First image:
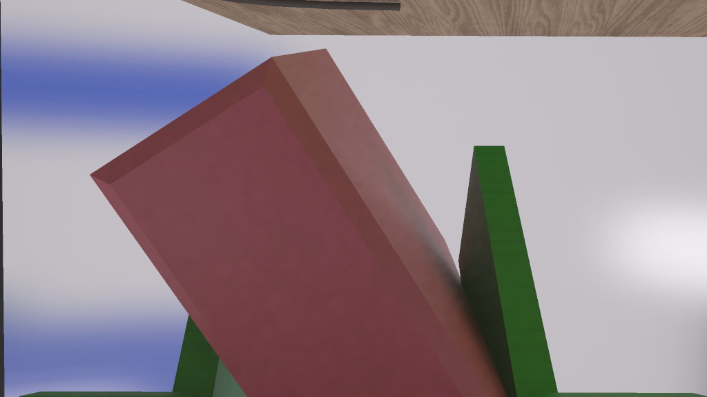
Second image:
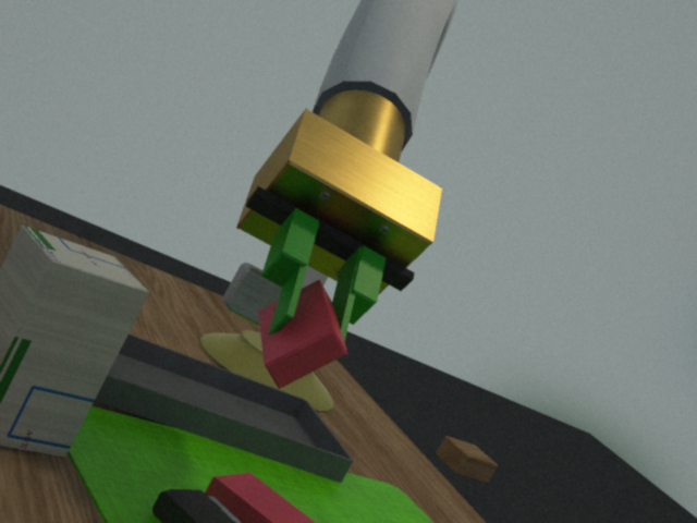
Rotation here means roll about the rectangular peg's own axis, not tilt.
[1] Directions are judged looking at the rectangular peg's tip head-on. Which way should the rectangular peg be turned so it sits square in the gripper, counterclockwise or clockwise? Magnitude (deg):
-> Counterclockwise, 31.7 degrees
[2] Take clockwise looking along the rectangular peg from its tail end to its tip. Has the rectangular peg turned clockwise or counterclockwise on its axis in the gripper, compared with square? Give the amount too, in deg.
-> Counterclockwise, 31.7 degrees
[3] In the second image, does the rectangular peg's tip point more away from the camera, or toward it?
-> Toward
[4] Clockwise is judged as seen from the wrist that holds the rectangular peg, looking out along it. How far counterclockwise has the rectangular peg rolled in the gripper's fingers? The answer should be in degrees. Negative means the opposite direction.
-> +31.7
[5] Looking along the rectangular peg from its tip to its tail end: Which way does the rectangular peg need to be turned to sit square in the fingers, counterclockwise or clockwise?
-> Counterclockwise
